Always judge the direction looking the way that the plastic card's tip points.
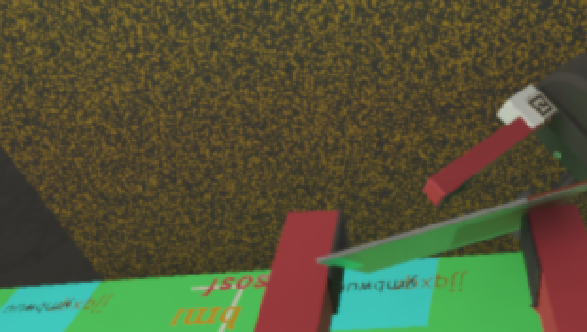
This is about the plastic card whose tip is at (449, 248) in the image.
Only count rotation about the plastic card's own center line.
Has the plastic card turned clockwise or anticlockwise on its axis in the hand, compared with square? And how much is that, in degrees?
14.6° anticlockwise
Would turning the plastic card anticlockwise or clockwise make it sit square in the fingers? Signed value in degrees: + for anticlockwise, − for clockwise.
-14.6
